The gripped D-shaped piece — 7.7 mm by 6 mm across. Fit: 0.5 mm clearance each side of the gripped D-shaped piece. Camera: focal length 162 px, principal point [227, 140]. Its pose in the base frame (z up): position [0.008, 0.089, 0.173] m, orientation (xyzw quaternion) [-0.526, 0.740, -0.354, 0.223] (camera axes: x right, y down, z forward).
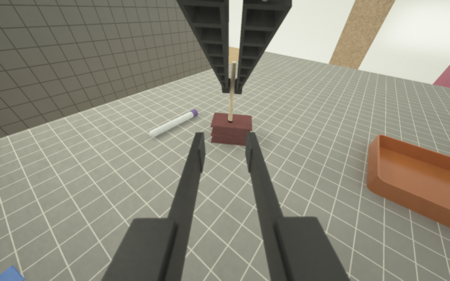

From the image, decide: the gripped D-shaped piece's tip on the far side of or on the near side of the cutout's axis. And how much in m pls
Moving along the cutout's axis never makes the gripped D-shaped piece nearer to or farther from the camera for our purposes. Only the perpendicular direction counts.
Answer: Unclear from this view: probably between 0.0040 m to the near side and 0.0080 m to the far side. I'd look again from closer, or from another side.

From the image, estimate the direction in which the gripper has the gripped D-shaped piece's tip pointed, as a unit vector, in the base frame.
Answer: [0.00, 0.00, -1.00]

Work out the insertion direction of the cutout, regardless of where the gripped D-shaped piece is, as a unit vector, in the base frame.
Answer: [0.00, 0.00, -1.00]

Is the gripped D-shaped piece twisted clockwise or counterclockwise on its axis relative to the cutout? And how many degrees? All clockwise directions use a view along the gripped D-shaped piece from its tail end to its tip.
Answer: Hard to tell from this view: probably between 38° clockwise and 46° counterclockwise. I'd look again from closer, or from another side.
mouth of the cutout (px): [230, 121]
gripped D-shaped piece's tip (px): [230, 119]
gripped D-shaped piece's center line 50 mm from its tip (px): [232, 88]
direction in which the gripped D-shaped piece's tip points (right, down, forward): [-0.04, 0.76, 0.65]
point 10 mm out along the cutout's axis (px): [231, 115]
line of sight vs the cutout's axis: 56°
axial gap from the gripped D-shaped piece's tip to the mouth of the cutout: 0.0029 m
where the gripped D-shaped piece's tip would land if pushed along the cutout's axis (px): [230, 121]
